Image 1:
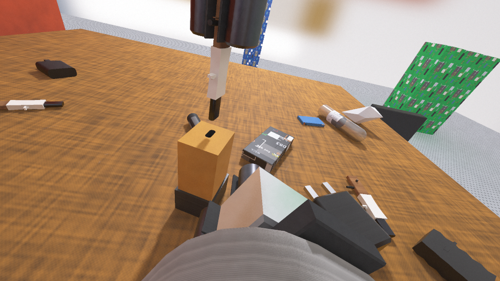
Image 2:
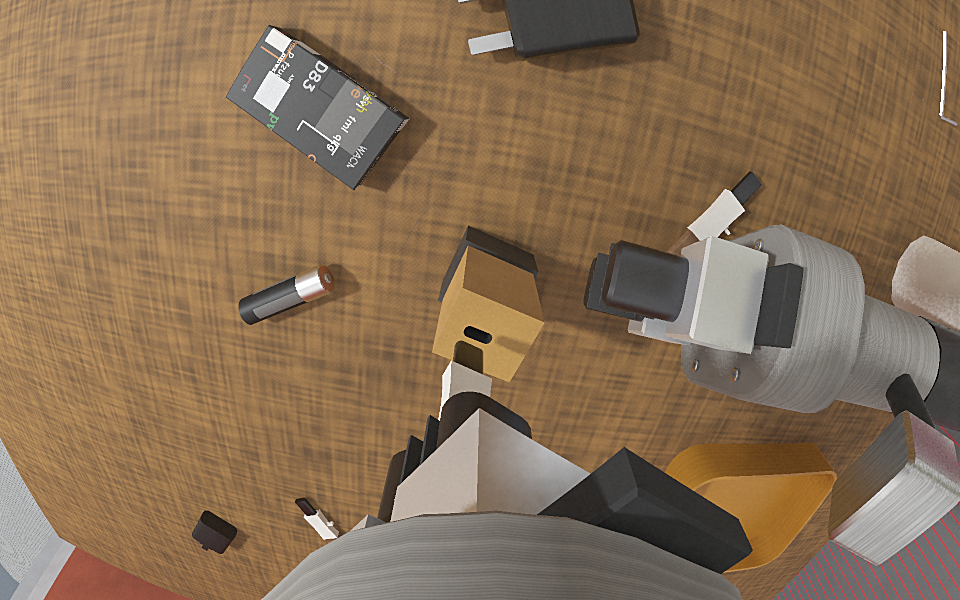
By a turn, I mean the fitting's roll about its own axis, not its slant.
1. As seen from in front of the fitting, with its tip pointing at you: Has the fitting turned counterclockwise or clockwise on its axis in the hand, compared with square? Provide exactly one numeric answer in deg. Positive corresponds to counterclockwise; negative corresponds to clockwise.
-10
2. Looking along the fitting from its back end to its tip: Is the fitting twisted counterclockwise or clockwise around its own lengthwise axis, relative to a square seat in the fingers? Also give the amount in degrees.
Counterclockwise, 10°
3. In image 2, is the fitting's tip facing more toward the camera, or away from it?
Away
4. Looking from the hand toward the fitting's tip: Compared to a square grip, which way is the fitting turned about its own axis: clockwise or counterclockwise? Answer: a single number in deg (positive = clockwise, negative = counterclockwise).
-10
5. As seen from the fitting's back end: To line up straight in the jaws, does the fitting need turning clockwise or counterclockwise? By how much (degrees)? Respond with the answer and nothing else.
Clockwise, 10°
